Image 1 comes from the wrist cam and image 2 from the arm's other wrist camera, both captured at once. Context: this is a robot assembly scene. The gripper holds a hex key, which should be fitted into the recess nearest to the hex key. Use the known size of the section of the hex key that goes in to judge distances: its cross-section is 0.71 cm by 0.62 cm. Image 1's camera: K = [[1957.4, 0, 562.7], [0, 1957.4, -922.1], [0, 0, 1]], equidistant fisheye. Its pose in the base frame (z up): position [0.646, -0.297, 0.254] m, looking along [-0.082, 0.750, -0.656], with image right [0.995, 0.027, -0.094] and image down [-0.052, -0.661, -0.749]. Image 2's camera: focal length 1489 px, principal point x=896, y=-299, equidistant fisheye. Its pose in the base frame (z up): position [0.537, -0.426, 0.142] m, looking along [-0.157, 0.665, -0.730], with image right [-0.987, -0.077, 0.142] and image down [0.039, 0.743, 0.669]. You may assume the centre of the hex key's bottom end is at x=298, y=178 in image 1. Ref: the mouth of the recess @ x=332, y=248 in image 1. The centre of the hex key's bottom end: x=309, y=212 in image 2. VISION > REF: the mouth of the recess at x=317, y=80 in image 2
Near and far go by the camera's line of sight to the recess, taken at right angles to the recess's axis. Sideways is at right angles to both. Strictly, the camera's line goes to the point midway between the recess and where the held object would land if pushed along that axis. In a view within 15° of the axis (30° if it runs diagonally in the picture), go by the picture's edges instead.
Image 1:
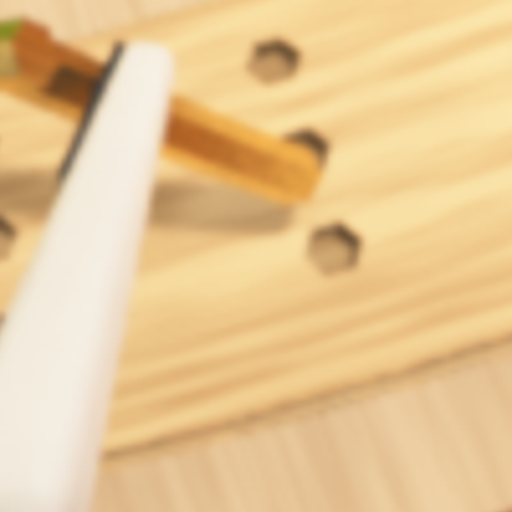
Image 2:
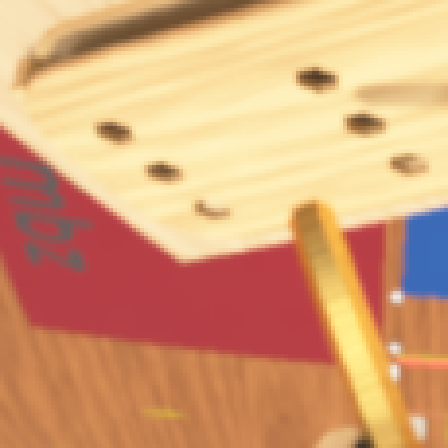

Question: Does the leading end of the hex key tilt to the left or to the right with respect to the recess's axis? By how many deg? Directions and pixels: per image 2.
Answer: left, 19°

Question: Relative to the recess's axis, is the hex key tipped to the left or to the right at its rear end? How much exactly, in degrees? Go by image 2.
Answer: right, 19°

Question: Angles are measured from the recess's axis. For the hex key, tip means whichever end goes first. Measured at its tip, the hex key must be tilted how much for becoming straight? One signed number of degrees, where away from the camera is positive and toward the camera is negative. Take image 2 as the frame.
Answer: -10°

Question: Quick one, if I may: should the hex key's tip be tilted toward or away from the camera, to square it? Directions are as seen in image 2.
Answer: Toward

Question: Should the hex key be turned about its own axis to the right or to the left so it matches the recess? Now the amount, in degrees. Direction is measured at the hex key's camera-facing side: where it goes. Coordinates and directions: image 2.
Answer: left, 17°

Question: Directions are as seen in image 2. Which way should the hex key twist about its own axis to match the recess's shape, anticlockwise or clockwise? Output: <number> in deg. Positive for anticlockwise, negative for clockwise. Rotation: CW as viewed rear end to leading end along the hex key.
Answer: 17

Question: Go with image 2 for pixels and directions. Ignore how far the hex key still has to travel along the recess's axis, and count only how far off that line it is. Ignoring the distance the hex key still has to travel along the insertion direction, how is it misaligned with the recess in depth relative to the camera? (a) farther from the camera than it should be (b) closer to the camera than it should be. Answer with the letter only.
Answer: a

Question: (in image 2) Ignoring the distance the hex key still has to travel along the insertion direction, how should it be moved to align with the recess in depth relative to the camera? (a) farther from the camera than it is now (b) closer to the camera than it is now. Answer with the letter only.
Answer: b
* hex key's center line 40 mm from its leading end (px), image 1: x=75, y=86
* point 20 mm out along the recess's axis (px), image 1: x=298, y=205
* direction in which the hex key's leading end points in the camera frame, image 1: [0.45, 0.63, 0.63]
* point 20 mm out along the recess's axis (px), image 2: x=305, y=194
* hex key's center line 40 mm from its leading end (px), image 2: x=392, y=445
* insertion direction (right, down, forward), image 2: [-0.14, -0.67, 0.73]
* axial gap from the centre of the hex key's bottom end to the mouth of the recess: 21 mm
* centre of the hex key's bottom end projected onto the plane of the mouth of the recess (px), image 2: x=321, y=91
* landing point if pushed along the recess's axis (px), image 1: x=335, y=226

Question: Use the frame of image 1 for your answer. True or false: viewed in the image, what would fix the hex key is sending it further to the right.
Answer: False

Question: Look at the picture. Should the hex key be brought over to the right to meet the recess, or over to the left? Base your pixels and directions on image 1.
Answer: left
